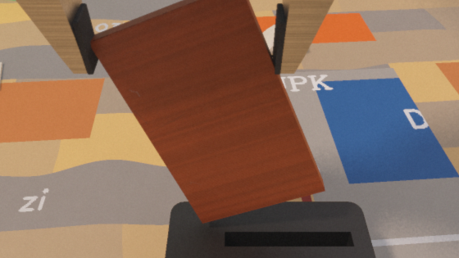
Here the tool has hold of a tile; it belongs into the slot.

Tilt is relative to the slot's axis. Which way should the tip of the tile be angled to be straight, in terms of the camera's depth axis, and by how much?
Away from the camera, 4°

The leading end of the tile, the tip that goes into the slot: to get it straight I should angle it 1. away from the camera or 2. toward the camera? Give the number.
1

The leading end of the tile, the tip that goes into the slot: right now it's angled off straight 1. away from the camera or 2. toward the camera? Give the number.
2

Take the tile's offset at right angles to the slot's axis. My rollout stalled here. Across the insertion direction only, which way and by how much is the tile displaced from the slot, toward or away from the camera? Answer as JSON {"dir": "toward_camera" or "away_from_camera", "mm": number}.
{"dir": "away_from_camera", "mm": 5.3}

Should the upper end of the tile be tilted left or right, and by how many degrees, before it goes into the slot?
Right, 24 degrees

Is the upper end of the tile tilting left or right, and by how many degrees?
Left, 24 degrees

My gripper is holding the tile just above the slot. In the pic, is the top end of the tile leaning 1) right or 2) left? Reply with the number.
2

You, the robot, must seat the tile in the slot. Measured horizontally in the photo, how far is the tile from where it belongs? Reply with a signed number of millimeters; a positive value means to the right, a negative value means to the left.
-11.6 mm

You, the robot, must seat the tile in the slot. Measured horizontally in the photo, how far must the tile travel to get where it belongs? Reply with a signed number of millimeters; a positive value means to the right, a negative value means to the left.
+11.6 mm
